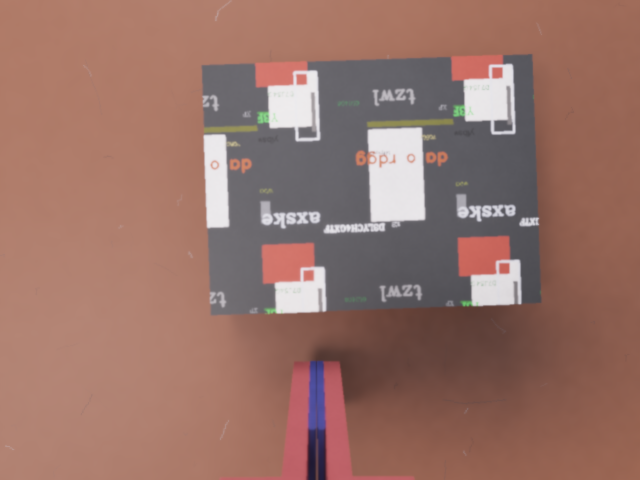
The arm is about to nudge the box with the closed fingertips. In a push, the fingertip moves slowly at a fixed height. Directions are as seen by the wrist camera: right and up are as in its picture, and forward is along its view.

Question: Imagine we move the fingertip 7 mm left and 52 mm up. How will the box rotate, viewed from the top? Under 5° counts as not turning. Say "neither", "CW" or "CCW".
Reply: CW
